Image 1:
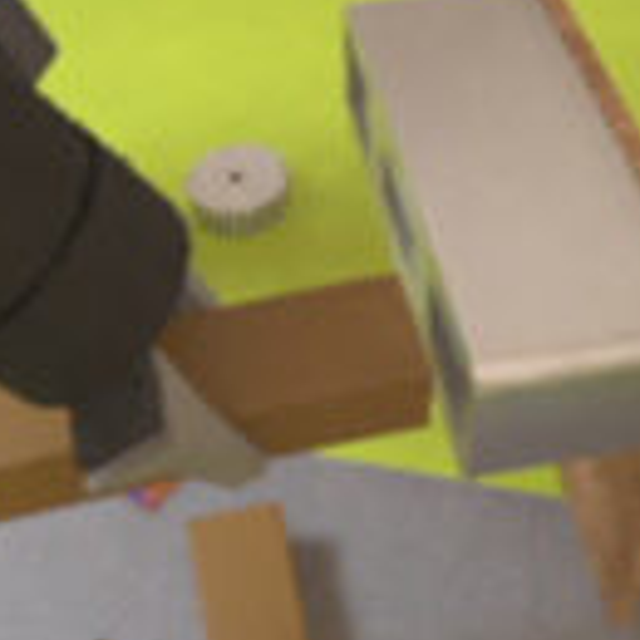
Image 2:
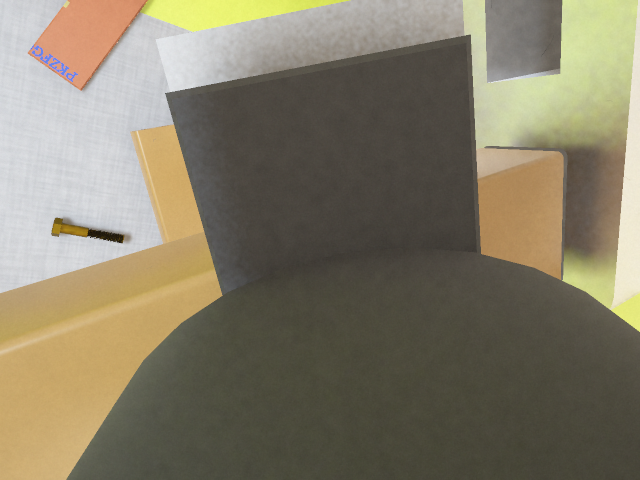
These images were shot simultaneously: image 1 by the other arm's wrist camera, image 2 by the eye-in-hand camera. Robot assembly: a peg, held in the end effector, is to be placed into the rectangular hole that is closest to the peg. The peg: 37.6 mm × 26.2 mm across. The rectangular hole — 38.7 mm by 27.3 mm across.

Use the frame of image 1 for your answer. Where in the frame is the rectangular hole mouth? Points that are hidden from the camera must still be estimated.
(445, 360)

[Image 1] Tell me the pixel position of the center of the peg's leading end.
(414, 348)

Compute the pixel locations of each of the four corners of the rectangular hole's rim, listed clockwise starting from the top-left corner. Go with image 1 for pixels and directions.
(429, 278), (465, 385), (460, 443), (427, 338)

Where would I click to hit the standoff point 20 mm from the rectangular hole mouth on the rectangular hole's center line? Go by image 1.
(375, 373)

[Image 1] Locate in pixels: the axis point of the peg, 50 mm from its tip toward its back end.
(236, 385)

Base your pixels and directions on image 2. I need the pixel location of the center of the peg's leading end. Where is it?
(516, 217)

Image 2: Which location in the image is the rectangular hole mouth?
(520, 212)

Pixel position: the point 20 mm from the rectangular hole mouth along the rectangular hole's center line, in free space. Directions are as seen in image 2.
(471, 231)

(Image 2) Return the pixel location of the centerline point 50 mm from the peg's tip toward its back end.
(367, 278)

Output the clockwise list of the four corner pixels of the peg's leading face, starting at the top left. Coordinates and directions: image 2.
(476, 147), (563, 151), (560, 292), (481, 265)

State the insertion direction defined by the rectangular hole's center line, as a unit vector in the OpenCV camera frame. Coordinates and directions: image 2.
[0.87, -0.29, 0.39]

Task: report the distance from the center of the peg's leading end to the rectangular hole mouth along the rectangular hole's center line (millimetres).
8.6 mm

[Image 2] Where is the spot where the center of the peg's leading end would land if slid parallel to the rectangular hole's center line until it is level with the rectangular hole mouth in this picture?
(537, 209)

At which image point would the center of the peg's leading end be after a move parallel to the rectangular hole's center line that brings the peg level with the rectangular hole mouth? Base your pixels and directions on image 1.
(444, 343)

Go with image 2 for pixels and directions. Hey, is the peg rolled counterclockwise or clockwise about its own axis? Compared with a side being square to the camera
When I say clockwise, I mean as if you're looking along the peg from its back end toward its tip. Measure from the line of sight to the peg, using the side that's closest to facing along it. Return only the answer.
clockwise

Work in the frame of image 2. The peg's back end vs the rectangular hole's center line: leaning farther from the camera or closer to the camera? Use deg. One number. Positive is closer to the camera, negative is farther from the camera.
-0.6

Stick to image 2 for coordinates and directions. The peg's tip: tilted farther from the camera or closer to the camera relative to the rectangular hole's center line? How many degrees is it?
closer, 0.6°

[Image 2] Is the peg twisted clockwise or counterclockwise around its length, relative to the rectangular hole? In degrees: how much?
0.0°

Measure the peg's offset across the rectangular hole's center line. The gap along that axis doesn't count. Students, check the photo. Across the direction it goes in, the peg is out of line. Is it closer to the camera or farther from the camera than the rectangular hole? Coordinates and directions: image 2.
Closer
